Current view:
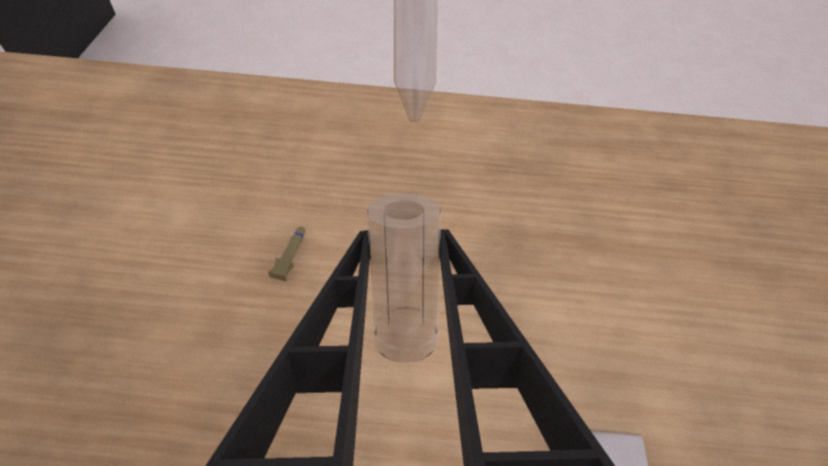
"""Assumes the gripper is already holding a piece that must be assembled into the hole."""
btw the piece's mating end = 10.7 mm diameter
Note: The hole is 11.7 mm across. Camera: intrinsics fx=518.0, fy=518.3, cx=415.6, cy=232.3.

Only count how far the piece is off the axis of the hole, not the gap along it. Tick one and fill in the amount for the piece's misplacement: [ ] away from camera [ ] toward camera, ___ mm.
Toward camera, 3.0 mm
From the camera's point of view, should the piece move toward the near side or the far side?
Toward the far side.
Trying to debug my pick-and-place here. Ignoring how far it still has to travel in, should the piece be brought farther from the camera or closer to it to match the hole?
Farther
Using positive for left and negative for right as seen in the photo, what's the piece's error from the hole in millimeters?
-3.2 mm
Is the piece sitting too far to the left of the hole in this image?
No
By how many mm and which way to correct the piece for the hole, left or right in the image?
3.2 mm left
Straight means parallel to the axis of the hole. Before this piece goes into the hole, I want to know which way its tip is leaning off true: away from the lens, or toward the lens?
Toward the lens
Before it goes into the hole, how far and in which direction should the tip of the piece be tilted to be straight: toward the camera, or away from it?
16° away from the camera
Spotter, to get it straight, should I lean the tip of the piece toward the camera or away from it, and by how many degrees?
Away from the camera, 16°
